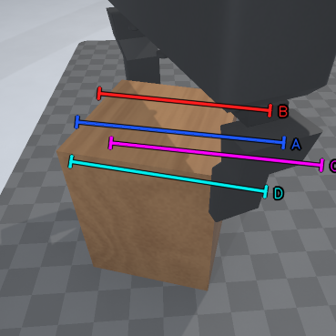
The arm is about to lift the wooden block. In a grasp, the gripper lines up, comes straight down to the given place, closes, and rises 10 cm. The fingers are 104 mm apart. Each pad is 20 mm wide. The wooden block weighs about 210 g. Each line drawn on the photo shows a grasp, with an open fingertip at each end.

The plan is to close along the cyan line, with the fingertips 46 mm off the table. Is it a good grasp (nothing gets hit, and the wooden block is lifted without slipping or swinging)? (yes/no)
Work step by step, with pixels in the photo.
Open fingertips: (70, 161) and (265, 191)
Way in: clear.
The fingers overlap it by 33 mm from their tips.
Width at the pads: 64 mm
Once gripped, the pads press on it head-on.
Weight: about 210 g
Center of mass: (163, 183), 3 mm horizontally from the middle of where it's gripped
The pads can hold that.
Answer: yes
